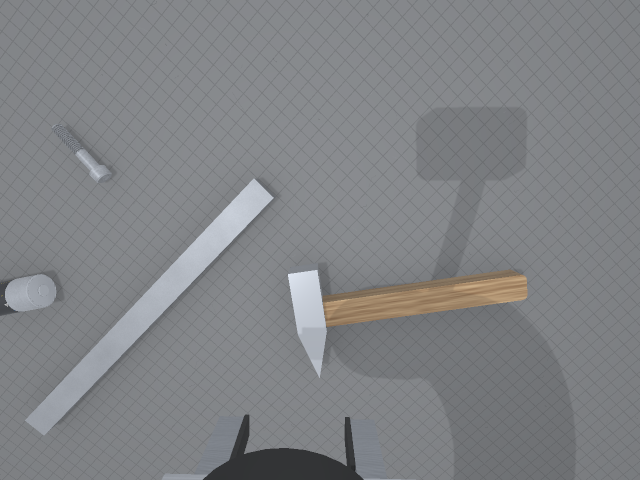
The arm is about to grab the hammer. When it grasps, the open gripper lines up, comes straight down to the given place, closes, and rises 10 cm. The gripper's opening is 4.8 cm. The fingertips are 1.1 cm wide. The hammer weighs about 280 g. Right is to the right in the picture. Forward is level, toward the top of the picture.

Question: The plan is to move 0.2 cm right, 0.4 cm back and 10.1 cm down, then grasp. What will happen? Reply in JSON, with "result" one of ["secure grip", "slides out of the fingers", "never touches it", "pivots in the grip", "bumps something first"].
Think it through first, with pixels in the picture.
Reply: Open fingertips: [279, 340] and [338, 341]
Their height above the table: 0.7 cm
Way in: clear.
The fingers overlap it by 1.5 cm from their tips.
Width at the pads: 1.6 cm
Once gripped, the pads press on it about 15° from head-on.
Weight: about 280 g
Center of mass: [322, 309], 2.9 cm horizontally from the middle of where it's gripped
The pads can hold that.
Answer: {"result": "secure grip"}
